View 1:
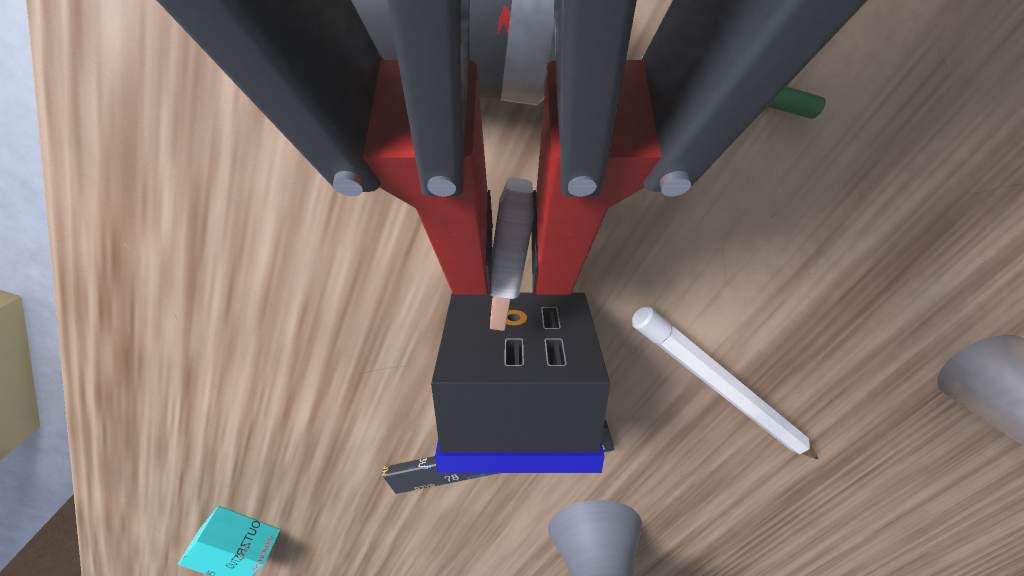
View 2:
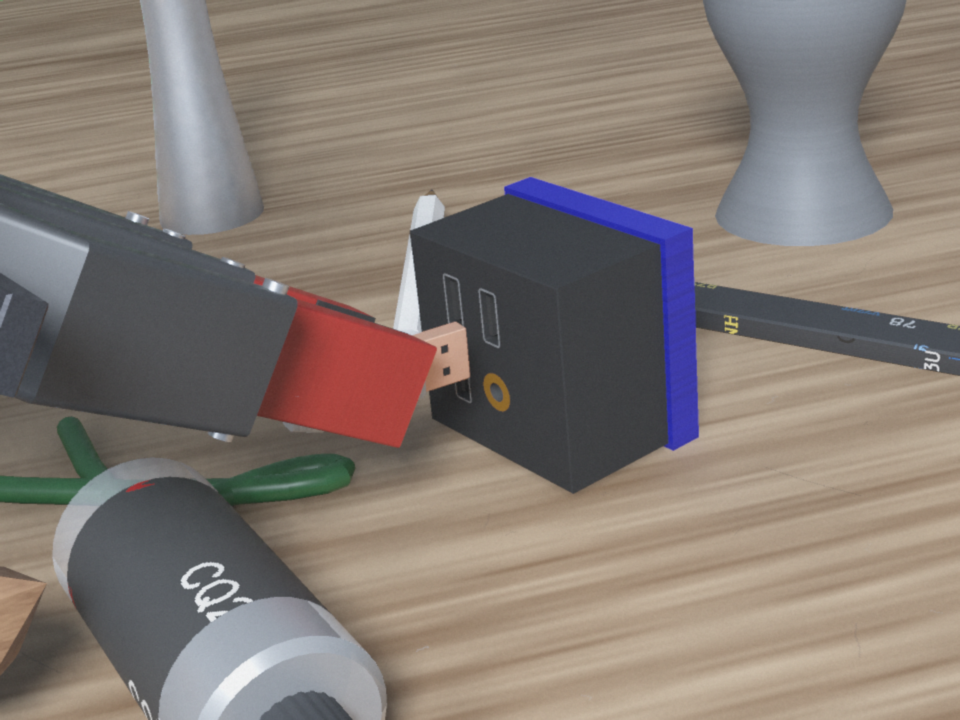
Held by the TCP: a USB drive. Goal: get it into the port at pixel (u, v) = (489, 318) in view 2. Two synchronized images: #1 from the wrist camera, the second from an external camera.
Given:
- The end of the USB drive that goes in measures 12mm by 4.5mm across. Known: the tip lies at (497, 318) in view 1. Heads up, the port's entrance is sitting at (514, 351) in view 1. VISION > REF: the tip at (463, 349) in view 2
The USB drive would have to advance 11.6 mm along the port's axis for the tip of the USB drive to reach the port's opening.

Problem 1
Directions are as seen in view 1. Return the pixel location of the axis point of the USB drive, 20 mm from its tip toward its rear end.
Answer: (507, 261)
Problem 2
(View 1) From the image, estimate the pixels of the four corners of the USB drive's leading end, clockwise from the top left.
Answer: (491, 306), (505, 307), (504, 331), (489, 329)
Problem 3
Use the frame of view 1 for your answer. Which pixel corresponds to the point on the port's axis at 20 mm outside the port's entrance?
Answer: (514, 298)
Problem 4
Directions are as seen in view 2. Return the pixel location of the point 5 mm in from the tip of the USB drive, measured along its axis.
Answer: (443, 355)
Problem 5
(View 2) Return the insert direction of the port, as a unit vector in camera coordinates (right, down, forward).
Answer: [0.77, -0.35, 0.53]
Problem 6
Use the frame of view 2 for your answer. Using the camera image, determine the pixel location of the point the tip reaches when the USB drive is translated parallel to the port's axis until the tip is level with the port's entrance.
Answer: (504, 331)
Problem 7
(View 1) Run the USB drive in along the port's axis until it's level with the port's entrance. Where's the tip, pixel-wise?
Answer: (498, 348)
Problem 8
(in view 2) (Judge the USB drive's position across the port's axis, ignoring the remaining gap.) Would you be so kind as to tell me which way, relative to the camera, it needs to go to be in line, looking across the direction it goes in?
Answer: Away from the camera
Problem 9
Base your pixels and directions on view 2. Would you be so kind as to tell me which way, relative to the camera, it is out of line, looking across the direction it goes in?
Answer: Toward the camera
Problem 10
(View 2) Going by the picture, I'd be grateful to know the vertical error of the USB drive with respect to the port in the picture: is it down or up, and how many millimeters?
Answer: Down, 4.0 mm
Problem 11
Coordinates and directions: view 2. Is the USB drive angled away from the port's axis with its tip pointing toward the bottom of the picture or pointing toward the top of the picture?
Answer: Down
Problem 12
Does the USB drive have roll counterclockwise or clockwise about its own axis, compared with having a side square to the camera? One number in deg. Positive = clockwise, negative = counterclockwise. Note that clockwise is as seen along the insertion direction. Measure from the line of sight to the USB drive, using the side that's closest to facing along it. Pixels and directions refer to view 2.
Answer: 28
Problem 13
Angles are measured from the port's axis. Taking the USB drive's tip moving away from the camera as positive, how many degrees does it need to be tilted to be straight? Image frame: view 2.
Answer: 7°
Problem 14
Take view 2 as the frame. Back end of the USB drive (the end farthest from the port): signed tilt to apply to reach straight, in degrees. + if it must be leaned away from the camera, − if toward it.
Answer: -7°
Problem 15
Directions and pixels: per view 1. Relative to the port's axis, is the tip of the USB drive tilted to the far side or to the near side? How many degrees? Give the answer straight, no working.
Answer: Far side, 1°
